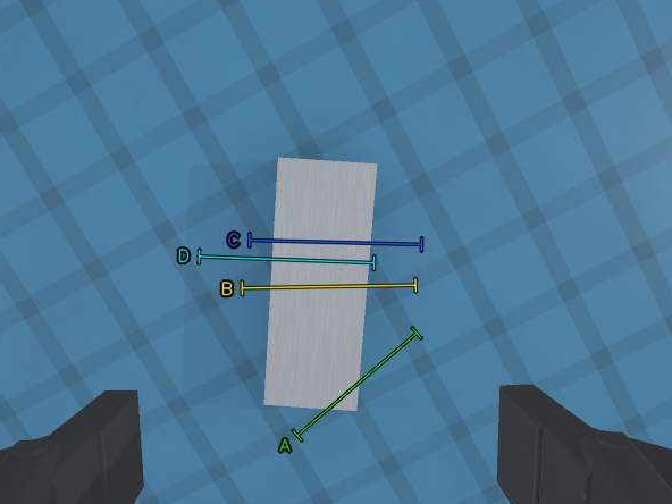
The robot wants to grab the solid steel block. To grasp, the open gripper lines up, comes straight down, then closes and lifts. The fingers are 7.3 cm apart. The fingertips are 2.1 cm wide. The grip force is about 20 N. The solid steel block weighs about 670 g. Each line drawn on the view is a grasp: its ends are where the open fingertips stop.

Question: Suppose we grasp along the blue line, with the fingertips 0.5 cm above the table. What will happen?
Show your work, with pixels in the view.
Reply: Open fingertips: (249, 240) and (421, 244)
Way in: clear.
The fingers overlap it by 1.7 cm from their tips.
Width at the pads: 3.9 cm
Once gripped, the pads press on it head-on.
Weight: about 670 g
Center of mass: (318, 283), 1.7 cm horizontally from the middle of where it's gripped
The pads can hold that.
Answer: It's held firmly, and lifts cleanly.
